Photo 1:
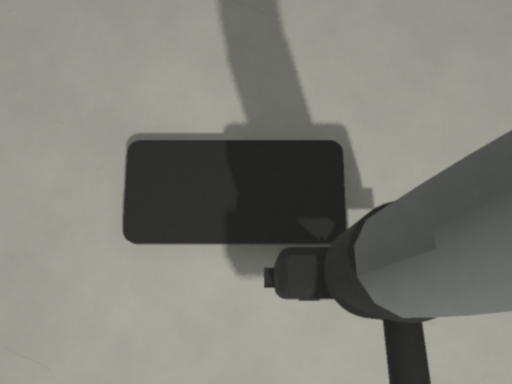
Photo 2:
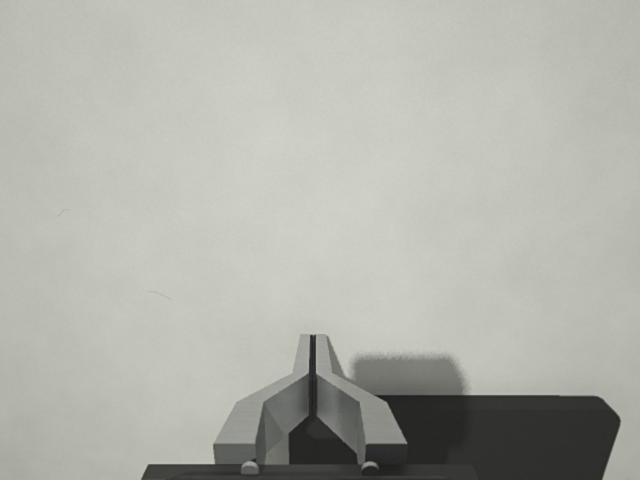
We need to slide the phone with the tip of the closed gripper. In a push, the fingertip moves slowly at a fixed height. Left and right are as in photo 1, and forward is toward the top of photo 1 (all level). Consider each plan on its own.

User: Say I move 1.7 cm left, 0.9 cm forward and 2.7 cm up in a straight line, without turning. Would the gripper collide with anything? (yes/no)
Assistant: no

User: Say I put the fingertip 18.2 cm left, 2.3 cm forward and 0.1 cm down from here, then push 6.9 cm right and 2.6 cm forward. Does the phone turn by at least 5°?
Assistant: No.

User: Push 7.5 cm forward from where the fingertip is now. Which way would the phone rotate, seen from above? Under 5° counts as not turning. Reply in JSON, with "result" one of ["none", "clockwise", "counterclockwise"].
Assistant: {"result": "counterclockwise"}

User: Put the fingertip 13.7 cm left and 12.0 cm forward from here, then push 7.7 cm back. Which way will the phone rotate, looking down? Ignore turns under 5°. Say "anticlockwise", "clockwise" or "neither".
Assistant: anticlockwise

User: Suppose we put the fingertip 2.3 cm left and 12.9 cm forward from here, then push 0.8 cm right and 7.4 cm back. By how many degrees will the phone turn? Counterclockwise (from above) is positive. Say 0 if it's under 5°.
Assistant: -32

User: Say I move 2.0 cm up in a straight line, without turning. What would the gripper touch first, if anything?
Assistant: Nothing

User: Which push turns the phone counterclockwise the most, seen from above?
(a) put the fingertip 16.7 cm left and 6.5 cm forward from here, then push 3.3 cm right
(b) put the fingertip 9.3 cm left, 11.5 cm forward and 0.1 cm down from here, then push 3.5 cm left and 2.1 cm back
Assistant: (b)

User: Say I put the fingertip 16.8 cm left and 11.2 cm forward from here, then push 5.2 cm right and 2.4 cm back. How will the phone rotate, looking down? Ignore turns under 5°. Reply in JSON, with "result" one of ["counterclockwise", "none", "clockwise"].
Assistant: {"result": "none"}

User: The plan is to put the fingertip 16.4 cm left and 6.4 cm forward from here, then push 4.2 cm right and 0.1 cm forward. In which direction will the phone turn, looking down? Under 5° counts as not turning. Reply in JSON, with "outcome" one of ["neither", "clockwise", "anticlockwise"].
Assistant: {"outcome": "neither"}

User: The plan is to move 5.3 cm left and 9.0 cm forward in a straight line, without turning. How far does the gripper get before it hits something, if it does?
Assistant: About 2.1 cm
